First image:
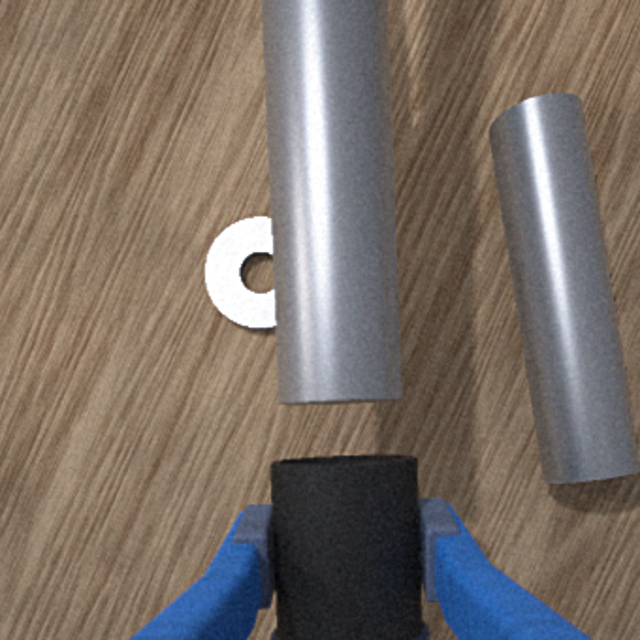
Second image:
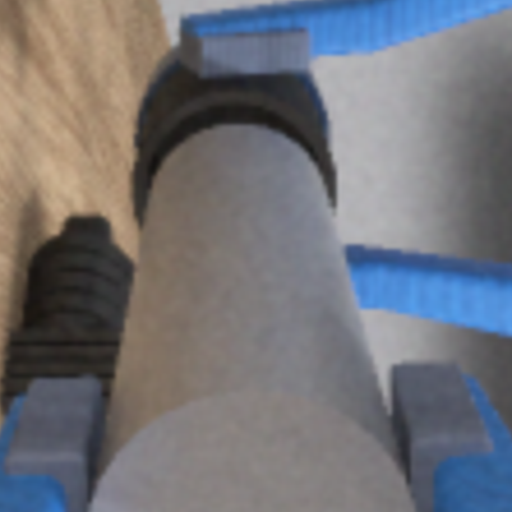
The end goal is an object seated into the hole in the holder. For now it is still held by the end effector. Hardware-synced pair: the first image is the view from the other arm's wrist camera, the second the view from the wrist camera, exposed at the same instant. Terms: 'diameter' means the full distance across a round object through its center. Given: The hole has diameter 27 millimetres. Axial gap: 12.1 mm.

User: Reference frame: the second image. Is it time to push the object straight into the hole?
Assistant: Yes. It's lined up and straight, so push it straight in.
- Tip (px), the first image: (340, 402)
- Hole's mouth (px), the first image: (343, 459)
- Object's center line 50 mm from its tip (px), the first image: (330, 161)
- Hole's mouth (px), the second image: (234, 191)
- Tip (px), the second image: (238, 212)
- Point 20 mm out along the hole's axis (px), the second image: (235, 225)
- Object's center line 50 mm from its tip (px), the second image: (243, 326)
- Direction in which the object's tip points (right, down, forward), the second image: [-0.03, -0.29, 0.96]
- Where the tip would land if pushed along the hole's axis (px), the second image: (237, 192)
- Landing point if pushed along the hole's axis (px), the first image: (342, 459)
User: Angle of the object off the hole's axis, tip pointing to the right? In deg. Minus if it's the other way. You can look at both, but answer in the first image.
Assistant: 0
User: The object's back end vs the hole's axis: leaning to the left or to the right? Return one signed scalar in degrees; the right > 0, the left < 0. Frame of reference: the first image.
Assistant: 0
